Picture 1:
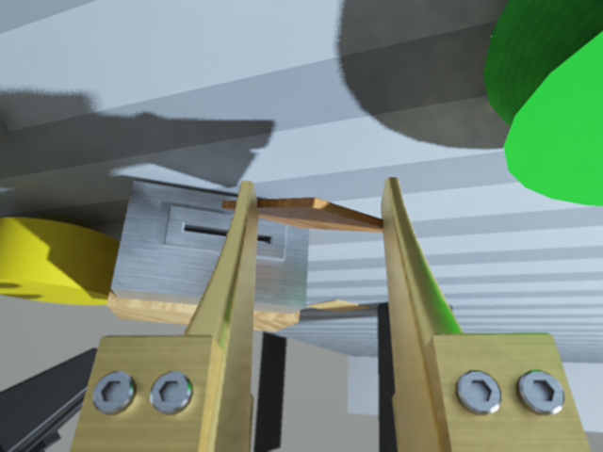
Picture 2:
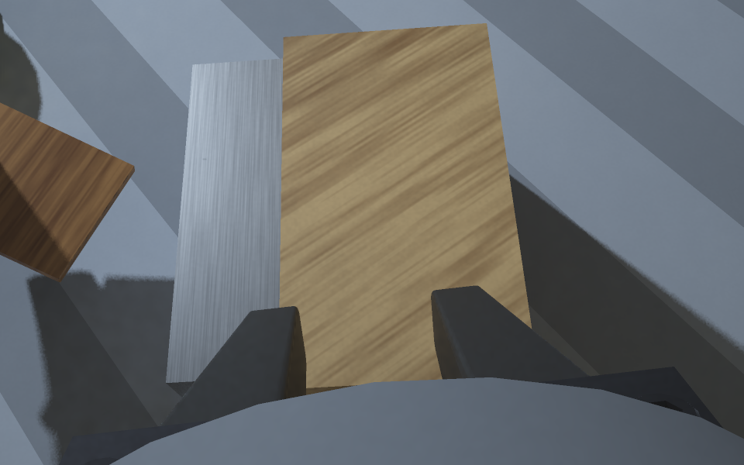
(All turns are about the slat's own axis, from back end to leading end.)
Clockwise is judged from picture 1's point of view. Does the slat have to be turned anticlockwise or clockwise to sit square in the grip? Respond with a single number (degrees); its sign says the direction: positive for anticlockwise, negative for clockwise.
14.1
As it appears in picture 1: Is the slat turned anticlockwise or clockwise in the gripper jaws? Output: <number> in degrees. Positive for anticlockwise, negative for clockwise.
-14.1
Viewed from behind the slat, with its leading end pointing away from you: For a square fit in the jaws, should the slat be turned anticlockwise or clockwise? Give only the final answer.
anticlockwise
